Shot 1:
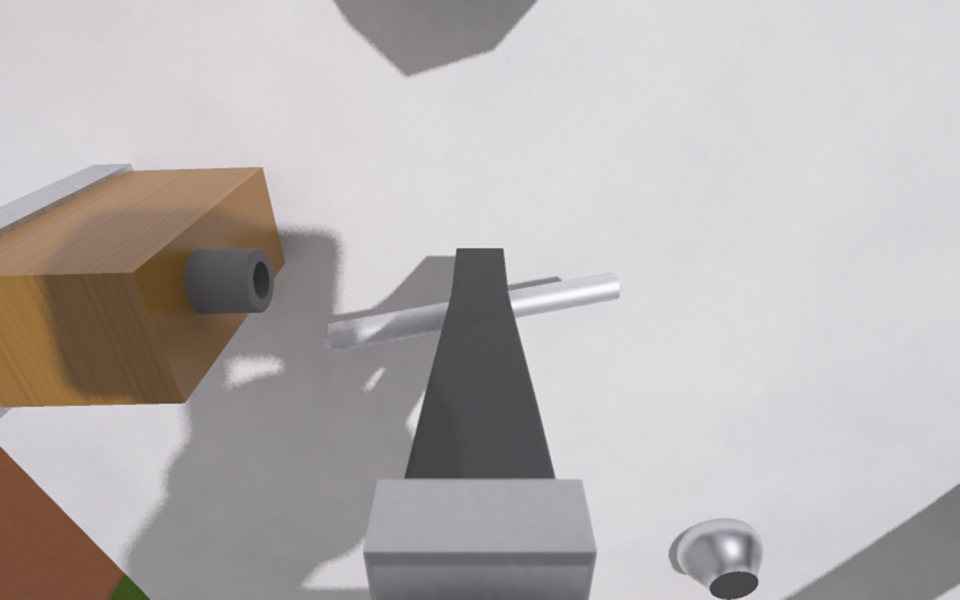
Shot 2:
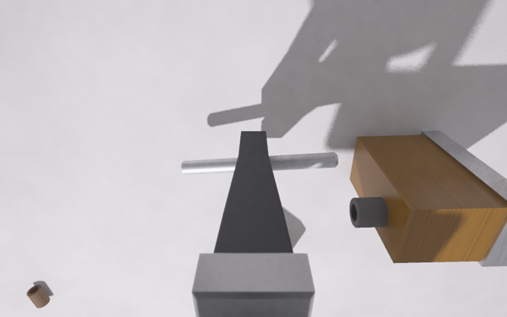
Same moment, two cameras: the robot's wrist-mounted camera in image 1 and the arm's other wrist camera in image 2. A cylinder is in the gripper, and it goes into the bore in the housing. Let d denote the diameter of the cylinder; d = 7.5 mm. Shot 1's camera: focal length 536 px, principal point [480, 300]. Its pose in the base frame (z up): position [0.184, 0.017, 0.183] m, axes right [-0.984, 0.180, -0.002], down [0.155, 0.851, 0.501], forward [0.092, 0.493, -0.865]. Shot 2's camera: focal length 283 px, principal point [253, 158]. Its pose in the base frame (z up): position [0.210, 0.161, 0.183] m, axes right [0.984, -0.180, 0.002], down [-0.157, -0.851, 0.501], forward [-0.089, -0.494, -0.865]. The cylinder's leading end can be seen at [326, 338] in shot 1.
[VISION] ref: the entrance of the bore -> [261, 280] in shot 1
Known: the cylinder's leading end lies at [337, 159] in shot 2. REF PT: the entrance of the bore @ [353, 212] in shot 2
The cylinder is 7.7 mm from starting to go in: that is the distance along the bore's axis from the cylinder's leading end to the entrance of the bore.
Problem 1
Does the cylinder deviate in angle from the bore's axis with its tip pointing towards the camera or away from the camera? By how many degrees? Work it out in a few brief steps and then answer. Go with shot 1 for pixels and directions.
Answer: If it were straight, the cylinder would be seen about 73° from end-on
It's seen about 76° from end-on
Its tail end leans 76 - 73 = 3° away from the camera, so its tip points towards the camera
So: Towards, 3°
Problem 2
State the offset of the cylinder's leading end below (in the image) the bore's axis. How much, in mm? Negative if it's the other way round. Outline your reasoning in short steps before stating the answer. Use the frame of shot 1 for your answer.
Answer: Tip at [326, 338], bore at [261, 280]
Gap along the axis ≈ 7.7 mm
Pushed straight in, it lands at [297, 339]
Its miss has a component of 59.3 px down in the image
Scale that way ≈ 4.15 px/mm
Offset = 59.3 / 4.15 = 14.3 mm
So: 14.3
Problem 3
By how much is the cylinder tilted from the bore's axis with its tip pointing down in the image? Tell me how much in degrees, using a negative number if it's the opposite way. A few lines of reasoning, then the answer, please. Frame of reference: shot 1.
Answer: Tip at [326, 338]
50 mm back along its center line: [515, 304]
If it were straight, that would be at [519, 333]
The difference has a component of 29.8 px up in the image
At about 3.83 px/mm, that's 29.8 / 3.83 = 7.8 mm
Its tail end leans asin(7.8 / 50) = 9° that way, so its tip points down in the image
So: 9
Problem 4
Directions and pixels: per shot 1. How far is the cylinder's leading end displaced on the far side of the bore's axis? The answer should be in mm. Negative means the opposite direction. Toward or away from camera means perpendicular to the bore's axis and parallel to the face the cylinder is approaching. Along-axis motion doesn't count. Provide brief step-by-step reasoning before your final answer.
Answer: Shot 1: tip at [326, 338], bore at [261, 280]
Shot 2: tip at [337, 159], bore at [353, 212]
Let g be the gap along the axis, d the offset away from shot 1's camera, and s the offset downward in shot 1
s ≈ 14.3 mm
In shot 1 it looks 15.1 mm out along the axis: 0.92 g + 0.39 d - 0.02 s = 15.1
In shot 2 it looks -24.7 mm across the axis (down is positive): -0.95 d - 0.3 s = -24.7
Solving: g = 7.6 mm, d = 21.5 mm
So: 21.5
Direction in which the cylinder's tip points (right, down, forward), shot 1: [-0.98, 0.18, -0.04]
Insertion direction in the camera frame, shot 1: [-1.00, 0.02, 0.02]
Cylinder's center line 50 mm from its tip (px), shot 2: [235, 165]
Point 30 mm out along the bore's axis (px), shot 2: [291, 214]
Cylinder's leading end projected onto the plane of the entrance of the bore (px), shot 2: [354, 159]
